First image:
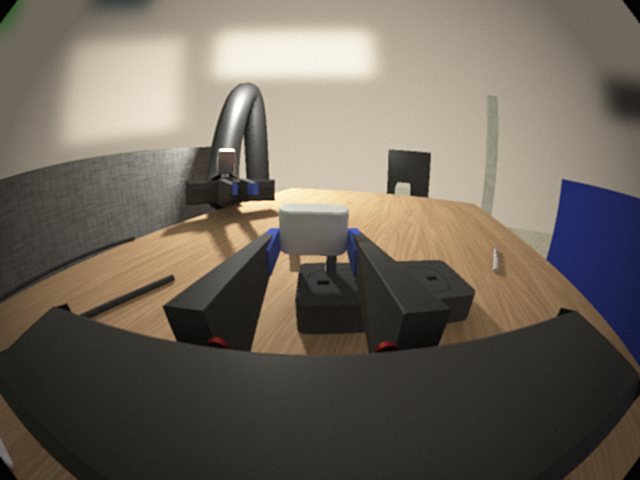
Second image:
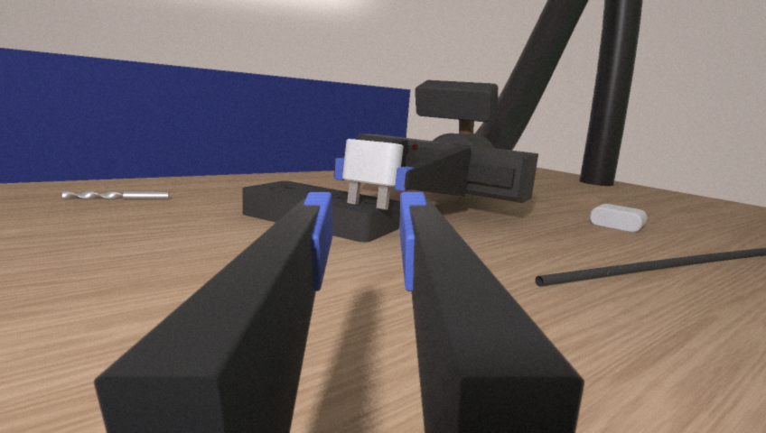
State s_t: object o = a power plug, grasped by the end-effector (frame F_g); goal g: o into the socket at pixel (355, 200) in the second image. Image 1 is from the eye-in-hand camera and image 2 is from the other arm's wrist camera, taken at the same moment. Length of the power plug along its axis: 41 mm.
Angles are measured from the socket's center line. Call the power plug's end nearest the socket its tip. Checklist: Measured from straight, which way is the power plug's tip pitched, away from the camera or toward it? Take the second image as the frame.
The tip is pitched 7° toward the camera.

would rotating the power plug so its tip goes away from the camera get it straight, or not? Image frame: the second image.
yes

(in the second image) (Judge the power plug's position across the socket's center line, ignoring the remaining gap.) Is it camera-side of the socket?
Yes.

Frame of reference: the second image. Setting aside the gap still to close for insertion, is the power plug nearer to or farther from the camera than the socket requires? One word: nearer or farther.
nearer

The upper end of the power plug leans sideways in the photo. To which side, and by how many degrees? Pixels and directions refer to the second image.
Right, 3°

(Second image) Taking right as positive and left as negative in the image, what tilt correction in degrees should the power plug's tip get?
3°

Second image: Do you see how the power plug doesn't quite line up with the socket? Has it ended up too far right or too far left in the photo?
It's ended up too far right.

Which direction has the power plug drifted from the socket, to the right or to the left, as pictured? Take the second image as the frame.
It has drifted to the right.
